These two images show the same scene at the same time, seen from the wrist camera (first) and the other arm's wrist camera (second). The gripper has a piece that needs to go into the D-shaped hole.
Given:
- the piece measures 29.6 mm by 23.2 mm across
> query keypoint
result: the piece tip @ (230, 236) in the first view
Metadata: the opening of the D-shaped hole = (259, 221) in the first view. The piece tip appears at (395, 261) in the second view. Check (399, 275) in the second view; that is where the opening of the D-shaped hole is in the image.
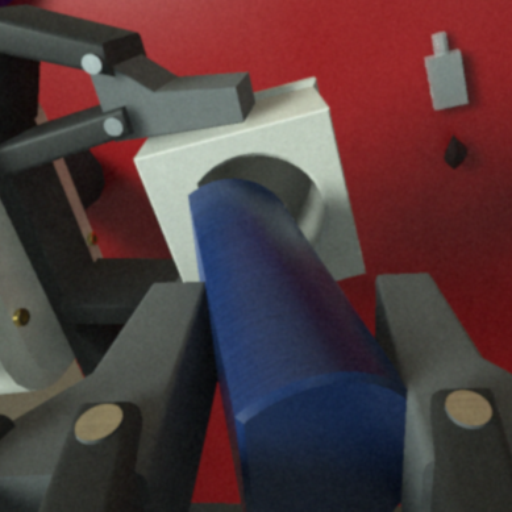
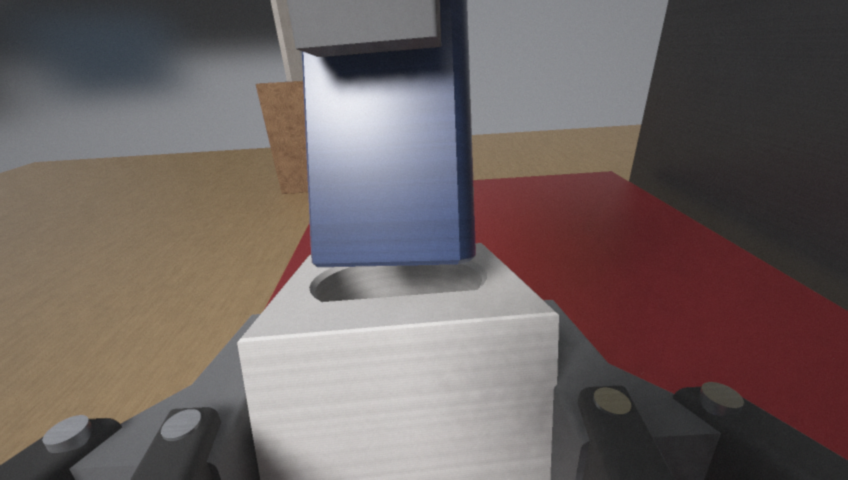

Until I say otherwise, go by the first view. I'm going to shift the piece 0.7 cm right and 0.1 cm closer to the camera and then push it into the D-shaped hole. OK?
Not yet. Tilt the piece's tail end 10.4 degrees left, pivoting on its tip. Turn it 11.5 degrees counterclockwise, as seen from its tail end. Then make that move, and slide it straight in.
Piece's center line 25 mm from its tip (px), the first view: (249, 291)
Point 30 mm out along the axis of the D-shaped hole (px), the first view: (262, 288)
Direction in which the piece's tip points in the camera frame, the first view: [-0.30, -0.34, 0.89]
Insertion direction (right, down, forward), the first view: [-0.13, -0.37, 0.92]
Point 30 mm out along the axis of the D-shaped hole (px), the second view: (389, 124)
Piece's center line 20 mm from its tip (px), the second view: (390, 152)
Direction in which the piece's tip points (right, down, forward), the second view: [0.04, 1.00, 0.03]
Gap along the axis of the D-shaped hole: 0.5 cm
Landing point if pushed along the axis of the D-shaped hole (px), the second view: (396, 287)
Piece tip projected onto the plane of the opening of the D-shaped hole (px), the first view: (230, 226)
